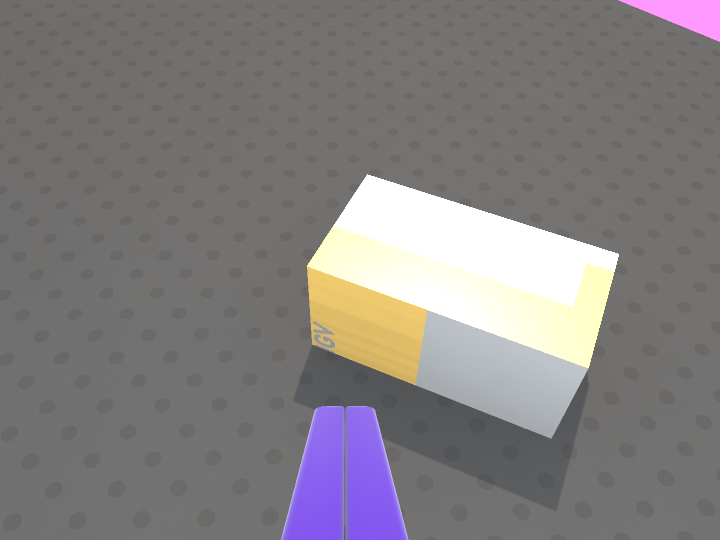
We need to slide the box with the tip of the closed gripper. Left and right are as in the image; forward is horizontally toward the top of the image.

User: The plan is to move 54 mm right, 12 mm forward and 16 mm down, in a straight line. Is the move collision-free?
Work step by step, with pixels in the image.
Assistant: Path of the gripper's tip: (344, 415) to (587, 401)
Height above the table: 24 mm to 9 mm
After 40 mm, a finger hits the box at (541, 397).
Answer: No.

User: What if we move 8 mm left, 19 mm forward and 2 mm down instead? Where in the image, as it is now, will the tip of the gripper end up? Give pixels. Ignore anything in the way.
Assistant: (309, 342)

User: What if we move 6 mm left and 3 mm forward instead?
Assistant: (316, 402)

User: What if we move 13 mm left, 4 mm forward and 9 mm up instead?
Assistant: (274, 375)
